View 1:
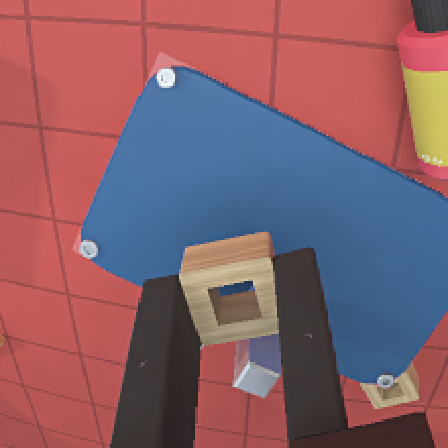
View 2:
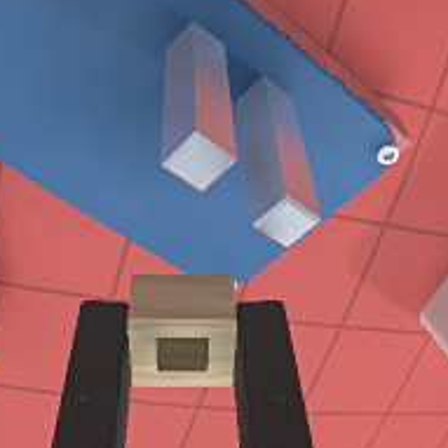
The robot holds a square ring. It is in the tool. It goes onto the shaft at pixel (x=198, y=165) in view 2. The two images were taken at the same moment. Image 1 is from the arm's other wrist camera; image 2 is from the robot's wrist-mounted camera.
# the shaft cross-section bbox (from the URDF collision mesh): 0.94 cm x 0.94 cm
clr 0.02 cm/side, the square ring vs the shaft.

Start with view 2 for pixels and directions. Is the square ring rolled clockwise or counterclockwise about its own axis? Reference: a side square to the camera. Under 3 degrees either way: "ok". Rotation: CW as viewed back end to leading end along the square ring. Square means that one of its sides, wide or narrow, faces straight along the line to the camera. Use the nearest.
ok
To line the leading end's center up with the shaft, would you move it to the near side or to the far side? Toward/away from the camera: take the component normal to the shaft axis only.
near side
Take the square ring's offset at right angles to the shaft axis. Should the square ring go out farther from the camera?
No
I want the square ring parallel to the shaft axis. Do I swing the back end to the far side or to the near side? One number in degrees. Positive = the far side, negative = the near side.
4.0
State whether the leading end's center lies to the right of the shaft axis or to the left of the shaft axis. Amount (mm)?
3.4 mm left
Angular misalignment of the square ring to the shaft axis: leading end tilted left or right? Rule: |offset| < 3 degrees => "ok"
ok
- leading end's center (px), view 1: [236, 275]
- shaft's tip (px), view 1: [256, 382]
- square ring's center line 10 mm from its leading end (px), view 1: [234, 298]
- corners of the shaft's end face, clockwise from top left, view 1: [250, 366], [276, 377], [263, 397], [237, 387]
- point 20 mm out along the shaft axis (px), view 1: [255, 431]
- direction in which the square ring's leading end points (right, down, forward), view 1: [0.03, -0.28, 0.96]
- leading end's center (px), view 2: [182, 310]
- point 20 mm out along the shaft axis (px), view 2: [201, 246]
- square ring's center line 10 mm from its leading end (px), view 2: [182, 347]
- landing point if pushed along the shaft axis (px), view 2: [182, 297]
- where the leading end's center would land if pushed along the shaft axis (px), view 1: [237, 269]
